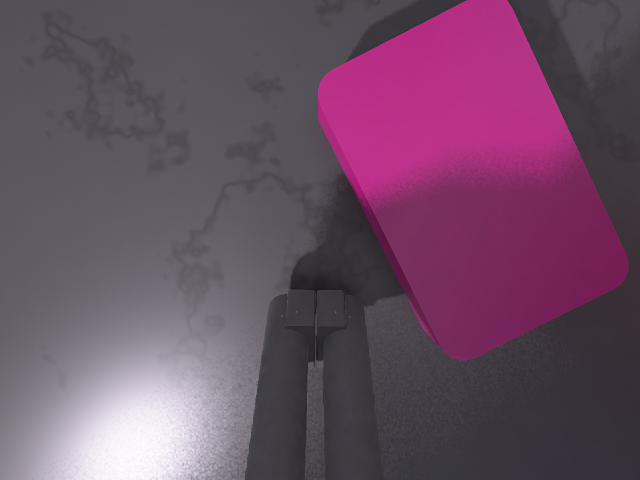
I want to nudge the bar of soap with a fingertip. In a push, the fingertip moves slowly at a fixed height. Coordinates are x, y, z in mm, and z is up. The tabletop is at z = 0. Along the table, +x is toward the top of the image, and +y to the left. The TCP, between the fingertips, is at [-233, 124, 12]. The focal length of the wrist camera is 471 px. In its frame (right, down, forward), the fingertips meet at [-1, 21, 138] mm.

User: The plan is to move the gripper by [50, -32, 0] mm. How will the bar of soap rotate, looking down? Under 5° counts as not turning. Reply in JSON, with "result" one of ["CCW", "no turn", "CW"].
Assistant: {"result": "CW"}

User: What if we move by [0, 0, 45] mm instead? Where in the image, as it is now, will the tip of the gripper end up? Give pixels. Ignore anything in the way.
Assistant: [315, 360]
